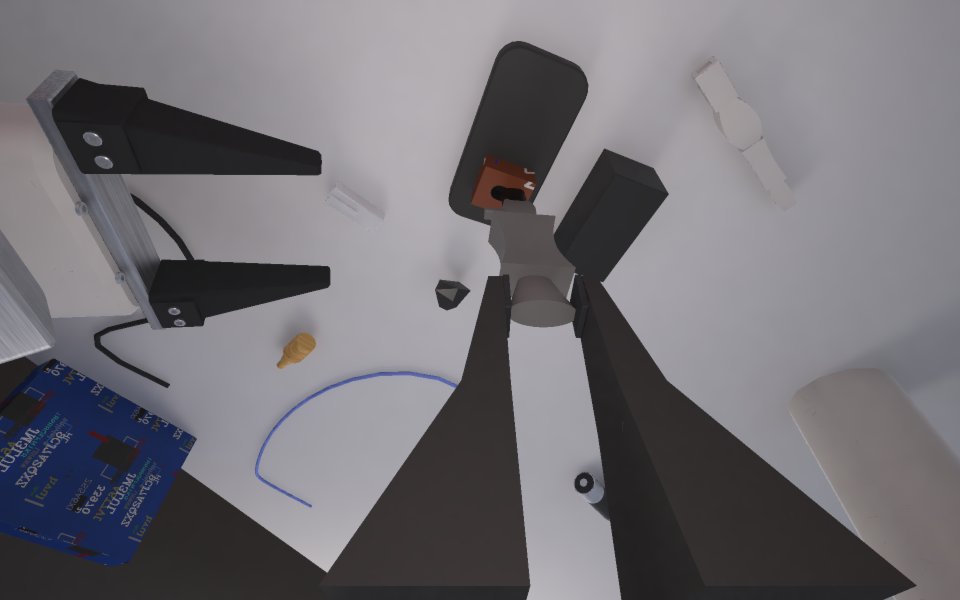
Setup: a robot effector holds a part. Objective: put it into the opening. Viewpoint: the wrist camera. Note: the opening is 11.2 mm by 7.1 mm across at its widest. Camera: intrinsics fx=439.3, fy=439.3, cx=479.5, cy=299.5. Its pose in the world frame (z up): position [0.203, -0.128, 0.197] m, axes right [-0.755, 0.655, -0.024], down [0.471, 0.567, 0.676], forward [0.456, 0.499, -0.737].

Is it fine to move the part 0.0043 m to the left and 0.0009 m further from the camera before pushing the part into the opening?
No. Swing the part's tail end 5° to the left and 3° further from the camera, pivoting on its leading end. Turn it 13° clockwise, as seen from its tail end. Then make that move, and push it straight in.
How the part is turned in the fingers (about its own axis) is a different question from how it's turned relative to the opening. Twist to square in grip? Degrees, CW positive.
-7°
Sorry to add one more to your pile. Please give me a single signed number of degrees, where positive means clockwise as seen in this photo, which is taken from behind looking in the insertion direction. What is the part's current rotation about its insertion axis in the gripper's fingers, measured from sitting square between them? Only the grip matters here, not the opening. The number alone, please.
7
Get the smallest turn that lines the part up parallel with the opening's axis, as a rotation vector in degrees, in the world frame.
[1, 5, 0]
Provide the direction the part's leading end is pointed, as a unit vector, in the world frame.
[0.10, -0.01, -1.00]
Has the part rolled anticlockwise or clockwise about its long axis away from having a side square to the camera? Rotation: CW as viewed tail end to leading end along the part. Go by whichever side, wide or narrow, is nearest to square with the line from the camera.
clockwise
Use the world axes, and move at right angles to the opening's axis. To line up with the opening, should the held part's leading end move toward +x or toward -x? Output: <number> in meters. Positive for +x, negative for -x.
0.0040
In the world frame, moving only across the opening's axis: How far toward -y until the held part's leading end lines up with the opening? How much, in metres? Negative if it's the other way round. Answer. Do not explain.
0.0019
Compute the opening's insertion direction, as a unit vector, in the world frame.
[0.00, 0.00, -1.00]
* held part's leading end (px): (512, 194)
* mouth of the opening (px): (502, 194)
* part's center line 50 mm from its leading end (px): (528, 259)
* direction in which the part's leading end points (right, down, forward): [-0.06, -0.63, 0.77]
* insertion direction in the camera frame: [0.02, -0.68, 0.74]
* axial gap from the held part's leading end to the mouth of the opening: 0.0027 m
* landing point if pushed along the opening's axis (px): (512, 191)
